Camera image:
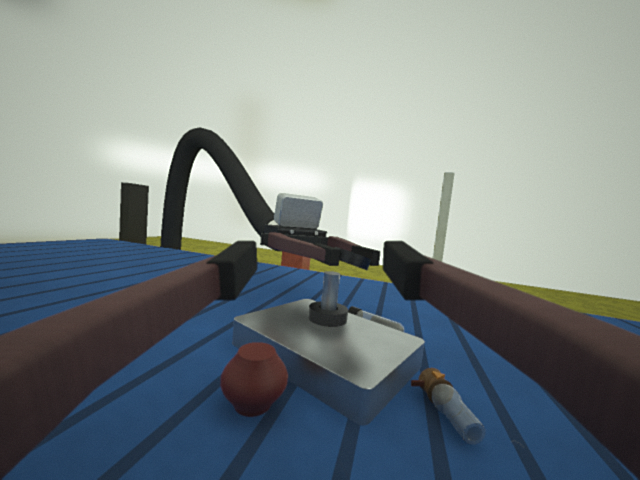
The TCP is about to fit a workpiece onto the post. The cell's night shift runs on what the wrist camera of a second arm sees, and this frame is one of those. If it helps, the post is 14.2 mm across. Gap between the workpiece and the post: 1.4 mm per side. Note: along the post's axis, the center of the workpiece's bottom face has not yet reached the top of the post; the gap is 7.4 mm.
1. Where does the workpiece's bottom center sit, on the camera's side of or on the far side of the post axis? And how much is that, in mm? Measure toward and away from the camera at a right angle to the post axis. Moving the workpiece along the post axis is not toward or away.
Unclear from this view: somewhere between 7 mm to the far side and 25 mm to the far side. I'd look again from closer, or from another side.
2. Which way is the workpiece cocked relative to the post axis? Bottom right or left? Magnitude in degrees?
left, 13.4°
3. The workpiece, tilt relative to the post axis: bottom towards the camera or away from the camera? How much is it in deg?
towards, 8.8°
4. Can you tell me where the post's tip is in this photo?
(332, 273)
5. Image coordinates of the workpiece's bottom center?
(349, 264)
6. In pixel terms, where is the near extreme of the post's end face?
(331, 274)
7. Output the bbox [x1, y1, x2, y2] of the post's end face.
[324, 271, 340, 275]
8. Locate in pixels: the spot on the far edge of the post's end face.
(332, 271)
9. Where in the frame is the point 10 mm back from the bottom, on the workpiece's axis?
(352, 253)
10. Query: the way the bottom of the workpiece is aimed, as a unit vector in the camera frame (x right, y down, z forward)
[-0.34, 0.94, -0.04]
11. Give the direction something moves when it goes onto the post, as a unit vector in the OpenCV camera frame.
[-0.10, 0.99, 0.09]
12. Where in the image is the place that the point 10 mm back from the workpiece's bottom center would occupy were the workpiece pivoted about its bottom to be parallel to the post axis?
(350, 253)
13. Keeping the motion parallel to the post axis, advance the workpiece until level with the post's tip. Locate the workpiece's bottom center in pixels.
(348, 272)
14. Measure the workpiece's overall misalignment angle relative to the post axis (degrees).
16.0°
